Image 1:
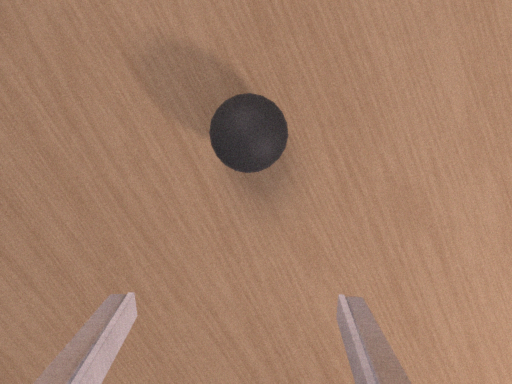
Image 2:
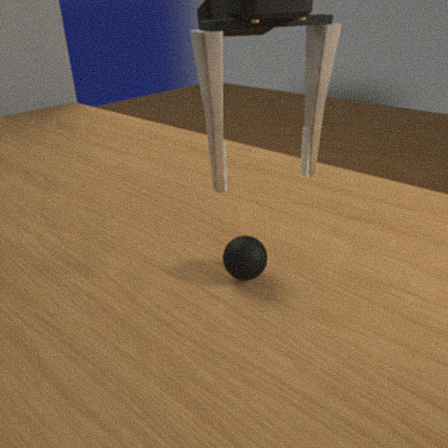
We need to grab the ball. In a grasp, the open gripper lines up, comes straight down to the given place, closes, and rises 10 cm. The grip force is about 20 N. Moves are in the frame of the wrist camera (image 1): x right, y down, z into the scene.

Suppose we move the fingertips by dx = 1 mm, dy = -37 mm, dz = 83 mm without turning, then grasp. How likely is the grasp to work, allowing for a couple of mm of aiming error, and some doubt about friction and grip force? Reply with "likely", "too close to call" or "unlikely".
unlikely

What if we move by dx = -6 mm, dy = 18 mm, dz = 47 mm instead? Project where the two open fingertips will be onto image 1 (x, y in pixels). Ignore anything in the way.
(156, 311) and (302, 313)

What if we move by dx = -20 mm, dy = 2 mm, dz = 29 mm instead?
(112, 287) and (274, 289)

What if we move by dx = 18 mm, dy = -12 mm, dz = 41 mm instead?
(204, 249) and (355, 251)

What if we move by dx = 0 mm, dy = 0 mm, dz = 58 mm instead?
(174, 268) and (311, 269)

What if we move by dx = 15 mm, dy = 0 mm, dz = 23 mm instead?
(190, 286) and (360, 288)

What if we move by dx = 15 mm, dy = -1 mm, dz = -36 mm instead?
(147, 346) and (430, 350)

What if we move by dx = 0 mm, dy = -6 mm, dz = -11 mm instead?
(125, 294) and (344, 296)
